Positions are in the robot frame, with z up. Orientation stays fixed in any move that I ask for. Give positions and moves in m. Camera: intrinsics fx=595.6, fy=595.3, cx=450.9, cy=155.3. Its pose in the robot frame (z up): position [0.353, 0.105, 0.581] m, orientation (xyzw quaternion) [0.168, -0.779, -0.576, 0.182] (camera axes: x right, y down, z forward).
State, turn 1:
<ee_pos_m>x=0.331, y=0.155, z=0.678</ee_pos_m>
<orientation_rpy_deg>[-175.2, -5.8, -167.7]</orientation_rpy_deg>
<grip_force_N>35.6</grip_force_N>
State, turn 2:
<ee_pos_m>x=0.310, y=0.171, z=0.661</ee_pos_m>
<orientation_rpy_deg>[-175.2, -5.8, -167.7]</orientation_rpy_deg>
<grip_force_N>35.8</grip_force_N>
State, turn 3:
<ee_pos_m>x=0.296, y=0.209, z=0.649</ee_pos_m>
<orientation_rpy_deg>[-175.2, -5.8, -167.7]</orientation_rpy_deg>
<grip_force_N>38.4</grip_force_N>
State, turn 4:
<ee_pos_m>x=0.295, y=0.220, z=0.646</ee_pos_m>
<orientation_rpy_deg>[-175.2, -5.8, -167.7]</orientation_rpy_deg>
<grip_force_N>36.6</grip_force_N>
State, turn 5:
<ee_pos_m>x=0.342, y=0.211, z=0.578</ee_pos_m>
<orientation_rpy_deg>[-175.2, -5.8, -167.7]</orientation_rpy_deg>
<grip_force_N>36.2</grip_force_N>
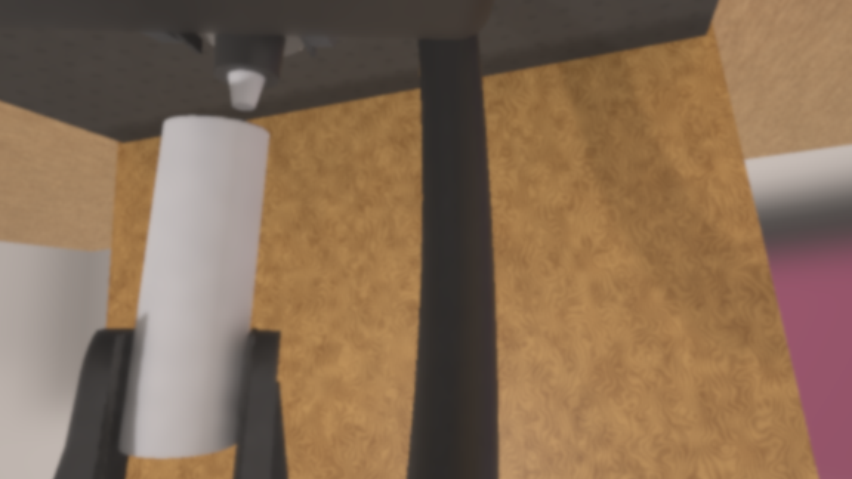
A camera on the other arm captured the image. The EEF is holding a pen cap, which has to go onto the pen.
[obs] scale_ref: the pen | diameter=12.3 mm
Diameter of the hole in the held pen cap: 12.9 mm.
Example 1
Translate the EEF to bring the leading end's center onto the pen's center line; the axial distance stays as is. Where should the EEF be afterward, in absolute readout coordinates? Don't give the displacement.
x=0.338, y=0.210, z=0.578

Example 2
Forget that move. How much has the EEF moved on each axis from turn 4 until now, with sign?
x=0.047, y=-0.009, z=-0.068

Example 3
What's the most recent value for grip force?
36.2 N
